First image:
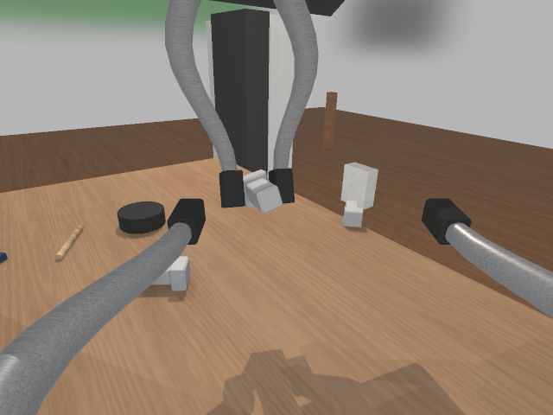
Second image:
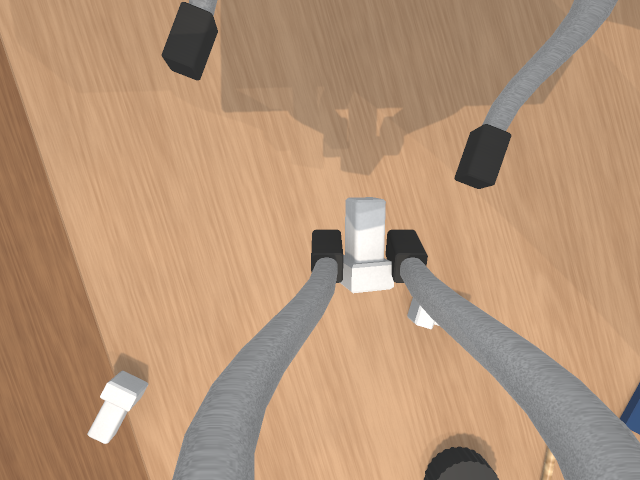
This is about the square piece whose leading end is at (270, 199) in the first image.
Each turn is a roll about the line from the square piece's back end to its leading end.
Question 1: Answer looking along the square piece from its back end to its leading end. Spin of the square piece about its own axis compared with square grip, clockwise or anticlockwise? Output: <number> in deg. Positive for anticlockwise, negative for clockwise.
-18
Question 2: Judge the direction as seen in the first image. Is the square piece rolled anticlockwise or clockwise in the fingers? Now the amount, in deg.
18 degrees anticlockwise
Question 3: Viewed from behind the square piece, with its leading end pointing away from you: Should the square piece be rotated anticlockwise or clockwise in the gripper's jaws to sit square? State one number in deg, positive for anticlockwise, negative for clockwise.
18
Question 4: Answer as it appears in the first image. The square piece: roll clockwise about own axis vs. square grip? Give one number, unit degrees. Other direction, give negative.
-18
